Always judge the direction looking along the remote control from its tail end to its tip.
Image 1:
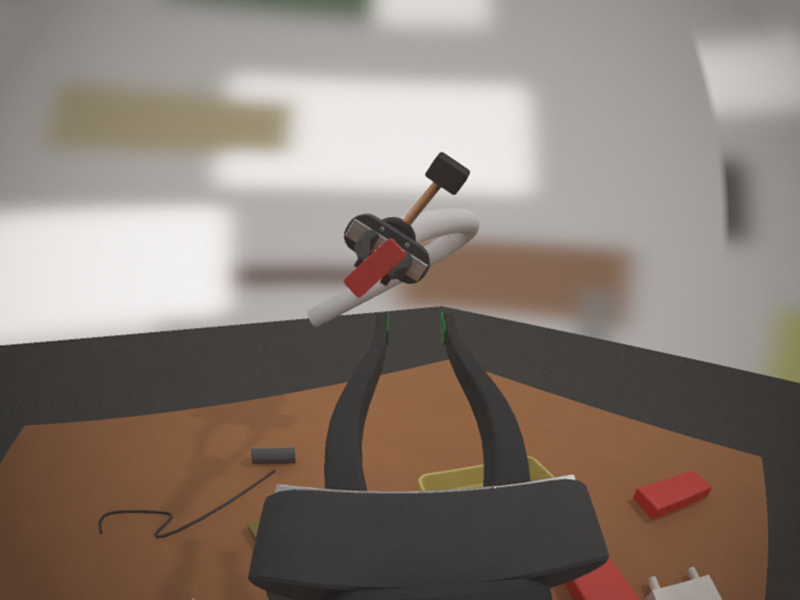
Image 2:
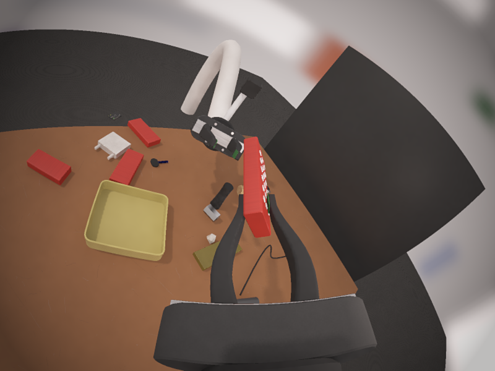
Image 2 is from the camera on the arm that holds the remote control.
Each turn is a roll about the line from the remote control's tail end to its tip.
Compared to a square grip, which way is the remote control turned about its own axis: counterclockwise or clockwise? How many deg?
counterclockwise, 15°
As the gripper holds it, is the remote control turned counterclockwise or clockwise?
counterclockwise
